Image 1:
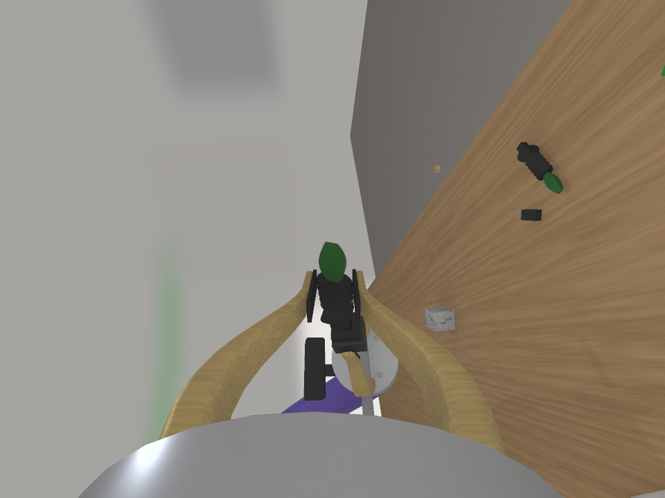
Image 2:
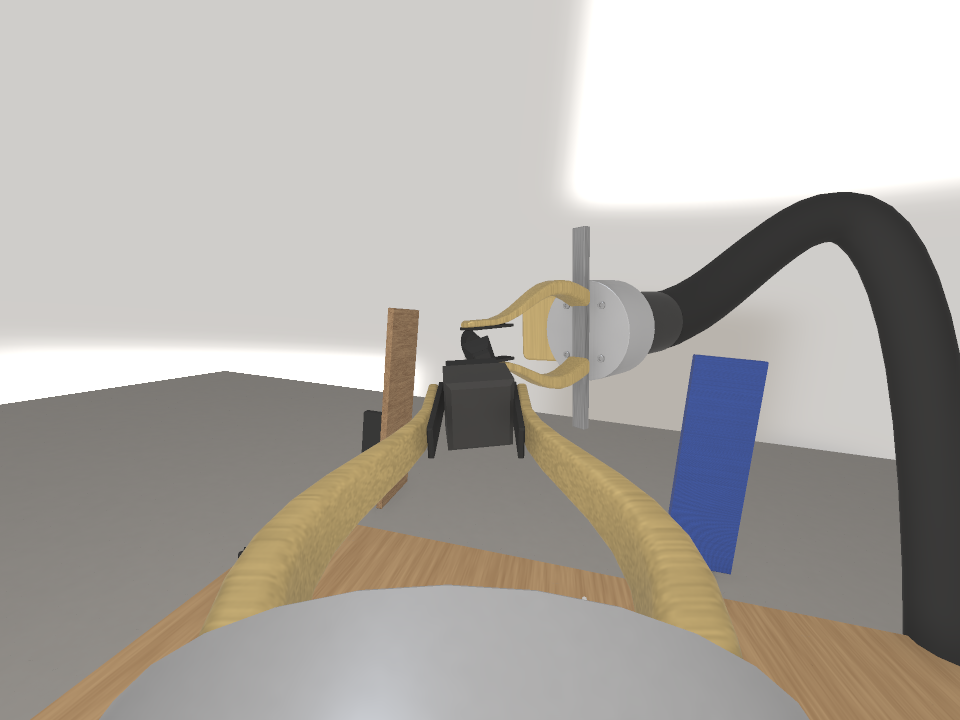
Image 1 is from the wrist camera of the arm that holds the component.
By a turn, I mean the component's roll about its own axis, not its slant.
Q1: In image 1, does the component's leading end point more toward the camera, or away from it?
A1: Away
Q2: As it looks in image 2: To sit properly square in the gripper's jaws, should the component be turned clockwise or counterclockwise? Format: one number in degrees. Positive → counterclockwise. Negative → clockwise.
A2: -16
